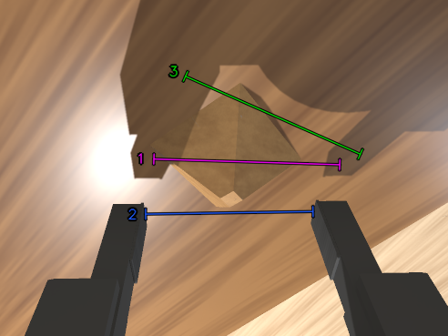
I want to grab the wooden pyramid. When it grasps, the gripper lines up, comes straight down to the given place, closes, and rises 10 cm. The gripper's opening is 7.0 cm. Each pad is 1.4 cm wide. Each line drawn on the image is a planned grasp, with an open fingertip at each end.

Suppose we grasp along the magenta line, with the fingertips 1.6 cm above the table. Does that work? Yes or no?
No
